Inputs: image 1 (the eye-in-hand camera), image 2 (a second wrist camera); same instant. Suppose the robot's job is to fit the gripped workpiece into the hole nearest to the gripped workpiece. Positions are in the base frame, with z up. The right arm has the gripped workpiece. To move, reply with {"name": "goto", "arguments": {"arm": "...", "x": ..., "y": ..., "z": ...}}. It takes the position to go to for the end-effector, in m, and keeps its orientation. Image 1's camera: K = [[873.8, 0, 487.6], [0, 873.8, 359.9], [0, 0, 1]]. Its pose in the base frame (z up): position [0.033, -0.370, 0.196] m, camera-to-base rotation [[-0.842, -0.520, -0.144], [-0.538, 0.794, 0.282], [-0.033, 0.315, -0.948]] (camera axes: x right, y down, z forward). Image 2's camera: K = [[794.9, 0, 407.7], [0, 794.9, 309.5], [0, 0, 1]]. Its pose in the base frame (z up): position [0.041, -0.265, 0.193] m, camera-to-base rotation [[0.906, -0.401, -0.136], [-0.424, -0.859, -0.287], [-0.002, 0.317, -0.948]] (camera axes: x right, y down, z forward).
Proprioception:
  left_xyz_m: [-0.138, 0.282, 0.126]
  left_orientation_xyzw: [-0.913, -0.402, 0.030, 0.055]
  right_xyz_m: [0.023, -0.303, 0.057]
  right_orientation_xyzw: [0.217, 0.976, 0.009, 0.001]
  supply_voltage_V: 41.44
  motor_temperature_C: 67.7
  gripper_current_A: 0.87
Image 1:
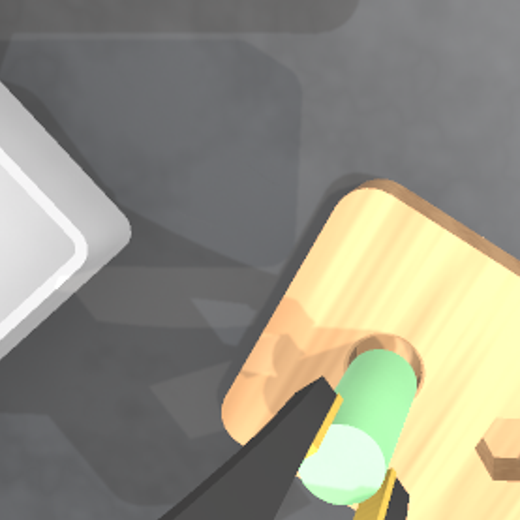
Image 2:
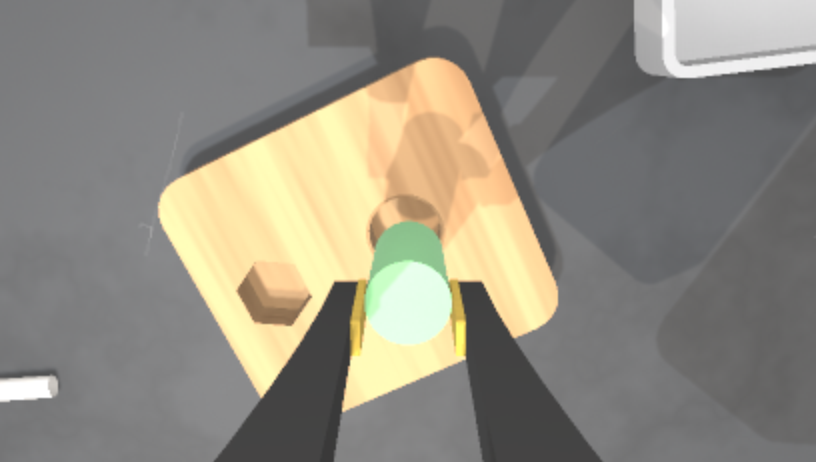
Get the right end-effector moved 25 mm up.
{"name": "goto", "arguments": {"arm": "right", "x": 0.023, "y": -0.303, "z": 0.082}}

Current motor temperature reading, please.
67.7 C

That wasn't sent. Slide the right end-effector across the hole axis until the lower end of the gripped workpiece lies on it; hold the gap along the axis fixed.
{"name": "goto", "arguments": {"arm": "right", "x": 0.023, "y": -0.301, "z": 0.057}}
